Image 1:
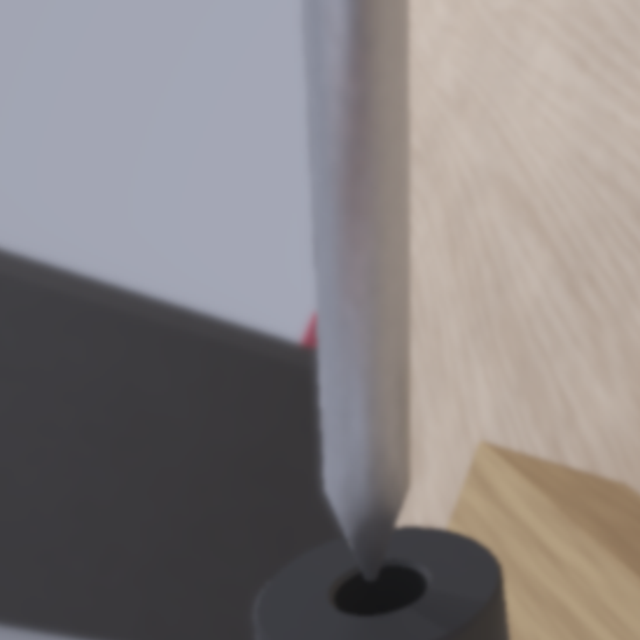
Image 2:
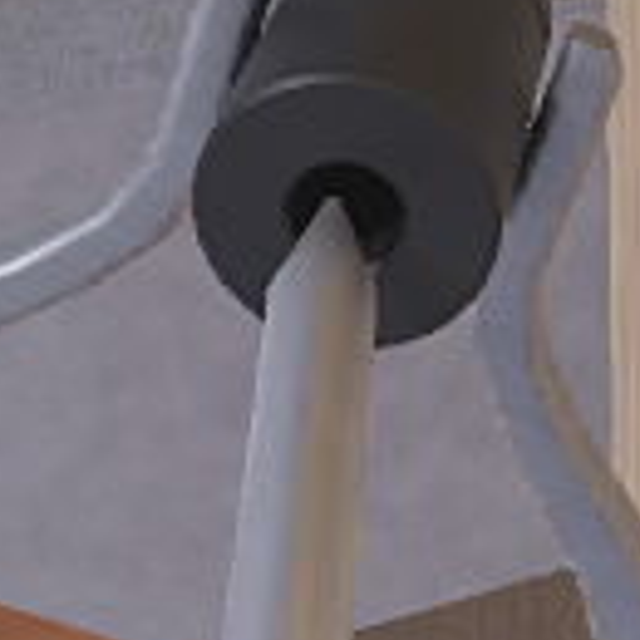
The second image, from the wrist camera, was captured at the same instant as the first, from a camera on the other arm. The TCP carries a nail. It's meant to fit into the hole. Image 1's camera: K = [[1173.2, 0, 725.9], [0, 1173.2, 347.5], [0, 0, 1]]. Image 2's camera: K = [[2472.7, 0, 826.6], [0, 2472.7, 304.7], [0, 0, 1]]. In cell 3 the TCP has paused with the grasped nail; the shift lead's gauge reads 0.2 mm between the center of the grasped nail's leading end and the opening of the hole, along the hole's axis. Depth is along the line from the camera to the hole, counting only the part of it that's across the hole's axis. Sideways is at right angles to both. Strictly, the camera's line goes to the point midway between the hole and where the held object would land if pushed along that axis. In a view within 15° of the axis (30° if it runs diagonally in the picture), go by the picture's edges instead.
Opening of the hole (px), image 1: (380, 586)
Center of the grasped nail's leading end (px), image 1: (370, 576)
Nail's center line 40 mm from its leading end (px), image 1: (357, 58)
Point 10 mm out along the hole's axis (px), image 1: (362, 468)
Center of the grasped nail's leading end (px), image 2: (333, 201)
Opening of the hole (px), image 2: (345, 218)
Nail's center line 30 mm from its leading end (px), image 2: (294, 571)
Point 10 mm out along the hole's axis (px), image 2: (314, 300)
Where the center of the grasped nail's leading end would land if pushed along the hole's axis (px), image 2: (334, 200)
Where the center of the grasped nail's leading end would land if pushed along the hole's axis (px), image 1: (371, 579)
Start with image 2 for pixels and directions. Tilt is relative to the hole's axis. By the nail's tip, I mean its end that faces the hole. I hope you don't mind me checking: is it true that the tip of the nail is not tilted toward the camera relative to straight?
No
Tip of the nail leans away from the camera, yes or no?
No
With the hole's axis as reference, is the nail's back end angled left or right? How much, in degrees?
Right, 9°
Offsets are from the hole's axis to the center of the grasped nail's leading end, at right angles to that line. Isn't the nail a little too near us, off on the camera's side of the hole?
Yes
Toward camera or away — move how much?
0.9 mm away from the camera.
